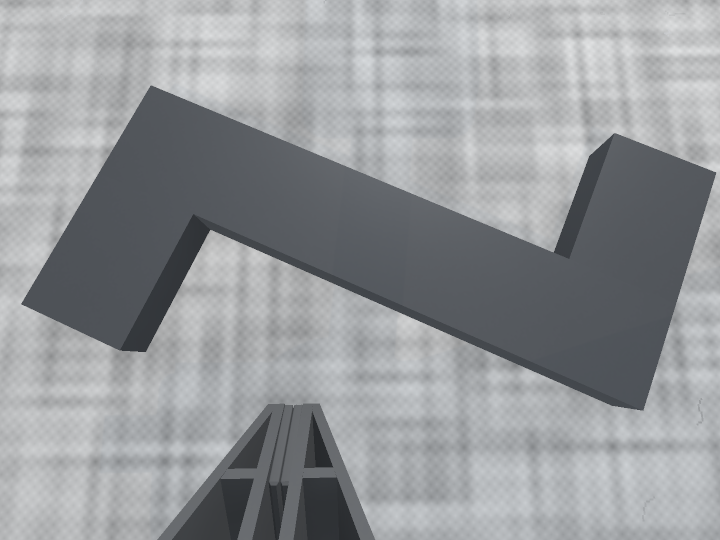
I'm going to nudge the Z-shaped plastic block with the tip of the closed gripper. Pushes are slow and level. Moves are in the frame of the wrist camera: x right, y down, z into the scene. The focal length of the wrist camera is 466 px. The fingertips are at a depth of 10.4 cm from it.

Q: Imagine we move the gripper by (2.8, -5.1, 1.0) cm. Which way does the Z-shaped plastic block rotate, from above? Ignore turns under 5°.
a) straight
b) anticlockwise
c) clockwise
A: b

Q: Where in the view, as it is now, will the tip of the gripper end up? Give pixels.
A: (414, 213)

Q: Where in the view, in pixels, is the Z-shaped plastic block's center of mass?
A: (378, 243)
